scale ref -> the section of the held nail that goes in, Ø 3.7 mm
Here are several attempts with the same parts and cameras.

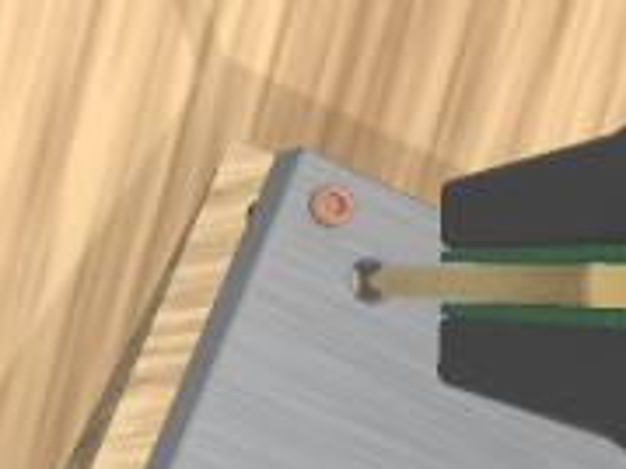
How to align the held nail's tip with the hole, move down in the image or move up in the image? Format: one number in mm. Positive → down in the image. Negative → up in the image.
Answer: 0.0
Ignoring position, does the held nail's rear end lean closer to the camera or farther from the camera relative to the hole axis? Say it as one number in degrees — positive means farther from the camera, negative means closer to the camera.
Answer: -6

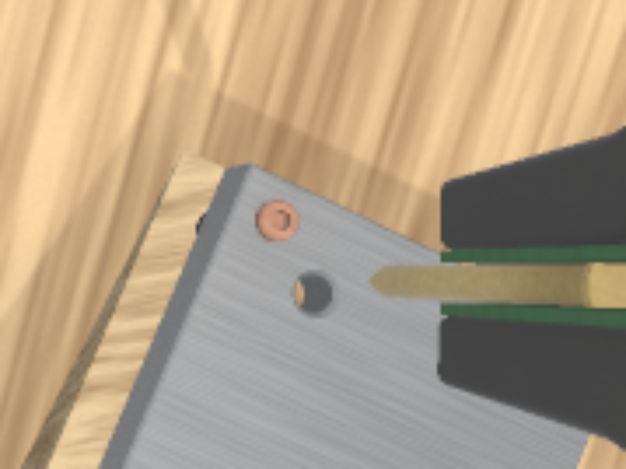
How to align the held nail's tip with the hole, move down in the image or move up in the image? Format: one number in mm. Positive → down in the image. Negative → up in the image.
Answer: +1.4
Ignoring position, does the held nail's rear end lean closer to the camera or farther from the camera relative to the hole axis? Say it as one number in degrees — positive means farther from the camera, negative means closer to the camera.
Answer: -7

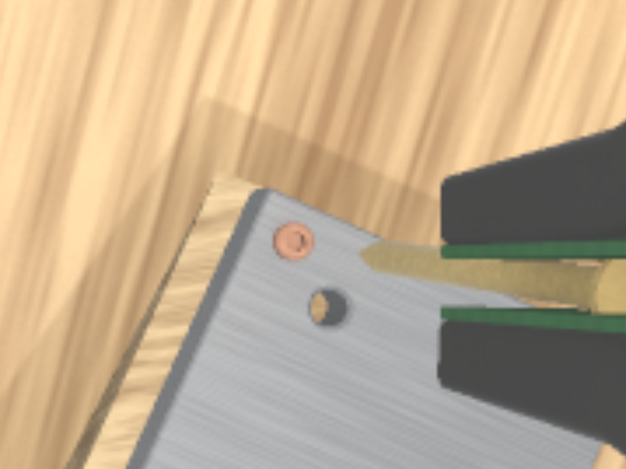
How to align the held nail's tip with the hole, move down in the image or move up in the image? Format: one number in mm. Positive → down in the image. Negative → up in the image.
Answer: +6.9
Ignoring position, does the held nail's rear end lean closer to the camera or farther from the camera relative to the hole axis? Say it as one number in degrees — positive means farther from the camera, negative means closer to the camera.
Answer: +2

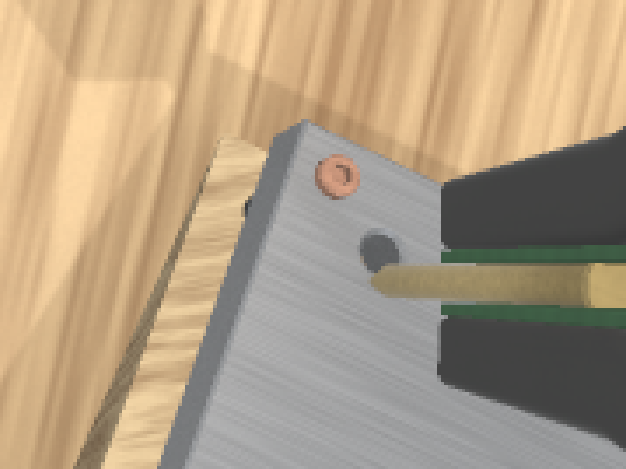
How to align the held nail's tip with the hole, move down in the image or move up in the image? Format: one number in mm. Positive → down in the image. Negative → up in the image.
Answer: -2.5
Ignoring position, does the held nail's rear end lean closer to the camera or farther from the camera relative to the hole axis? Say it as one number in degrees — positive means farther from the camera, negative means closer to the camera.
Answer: -13

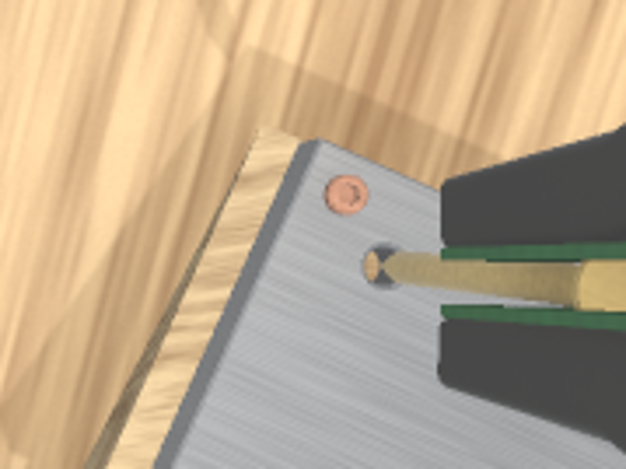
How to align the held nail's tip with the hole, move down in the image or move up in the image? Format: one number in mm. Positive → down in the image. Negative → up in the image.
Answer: +0.1
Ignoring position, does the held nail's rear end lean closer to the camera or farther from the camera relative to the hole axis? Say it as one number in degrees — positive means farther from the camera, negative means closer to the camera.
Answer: -2

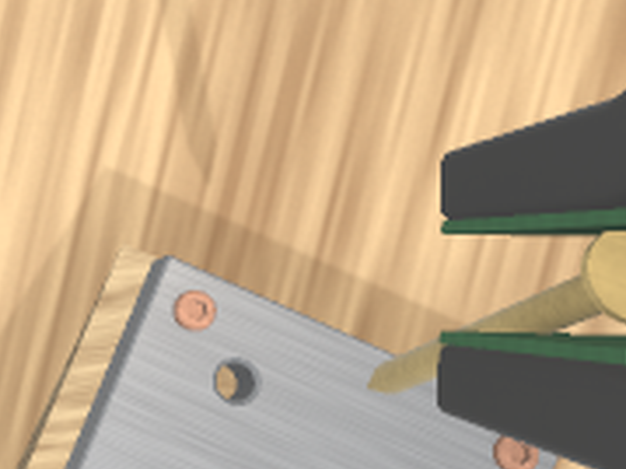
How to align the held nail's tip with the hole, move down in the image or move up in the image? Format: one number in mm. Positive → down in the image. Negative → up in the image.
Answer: -1.7
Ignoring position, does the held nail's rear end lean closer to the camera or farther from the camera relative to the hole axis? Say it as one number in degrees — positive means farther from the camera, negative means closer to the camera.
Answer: +1

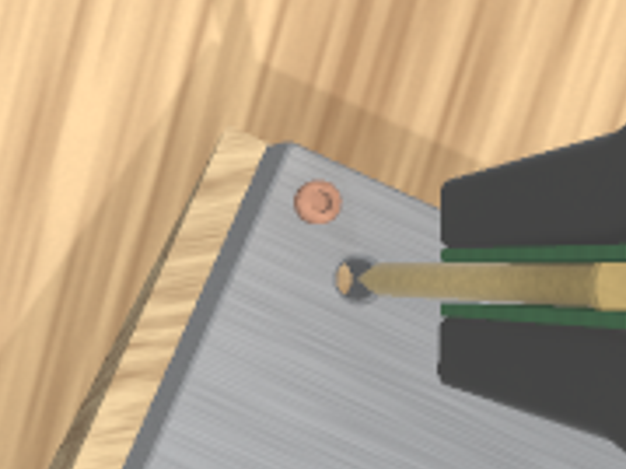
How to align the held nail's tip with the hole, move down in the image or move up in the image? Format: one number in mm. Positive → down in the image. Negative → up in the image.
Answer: +0.1
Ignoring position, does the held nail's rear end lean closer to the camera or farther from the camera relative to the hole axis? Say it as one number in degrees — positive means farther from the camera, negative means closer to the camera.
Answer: 0

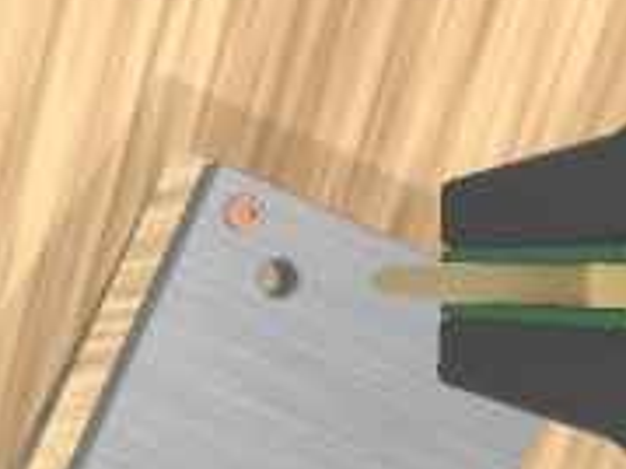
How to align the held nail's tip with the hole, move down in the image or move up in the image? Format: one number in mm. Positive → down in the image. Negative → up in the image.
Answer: 0.0
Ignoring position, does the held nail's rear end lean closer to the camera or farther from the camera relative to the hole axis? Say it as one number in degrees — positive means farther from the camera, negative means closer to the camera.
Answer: 0
